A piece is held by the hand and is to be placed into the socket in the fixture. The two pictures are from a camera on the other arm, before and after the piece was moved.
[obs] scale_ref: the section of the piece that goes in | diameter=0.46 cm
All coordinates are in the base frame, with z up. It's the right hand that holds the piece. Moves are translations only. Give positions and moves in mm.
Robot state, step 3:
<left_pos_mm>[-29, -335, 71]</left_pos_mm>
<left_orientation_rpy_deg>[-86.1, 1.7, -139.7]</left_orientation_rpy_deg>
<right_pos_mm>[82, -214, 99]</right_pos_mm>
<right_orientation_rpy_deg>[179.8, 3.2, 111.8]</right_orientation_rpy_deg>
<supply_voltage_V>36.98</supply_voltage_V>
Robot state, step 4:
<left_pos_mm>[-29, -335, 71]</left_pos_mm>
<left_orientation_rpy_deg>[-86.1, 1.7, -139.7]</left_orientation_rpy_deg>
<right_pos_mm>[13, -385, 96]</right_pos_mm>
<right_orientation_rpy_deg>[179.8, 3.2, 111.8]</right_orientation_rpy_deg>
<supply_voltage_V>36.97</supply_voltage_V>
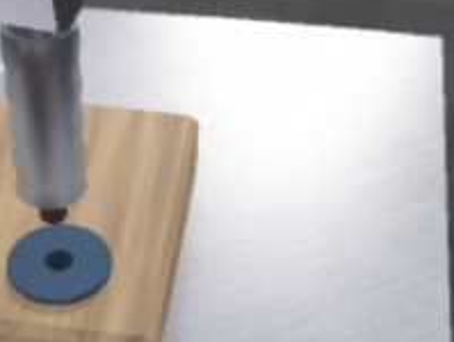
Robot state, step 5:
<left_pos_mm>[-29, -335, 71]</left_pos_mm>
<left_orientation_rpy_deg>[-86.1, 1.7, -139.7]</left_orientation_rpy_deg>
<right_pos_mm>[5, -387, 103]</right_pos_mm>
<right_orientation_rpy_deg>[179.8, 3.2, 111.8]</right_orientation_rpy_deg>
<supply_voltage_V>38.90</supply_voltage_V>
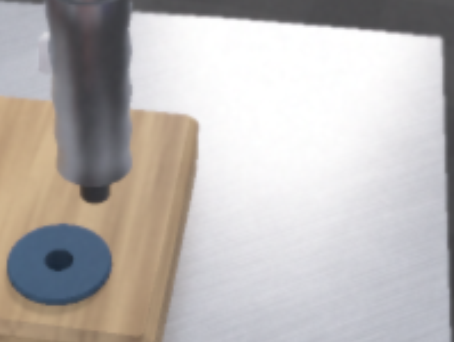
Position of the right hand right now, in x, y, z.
[5, -387, 103]

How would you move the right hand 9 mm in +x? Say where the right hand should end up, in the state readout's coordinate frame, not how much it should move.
[14, -387, 103]
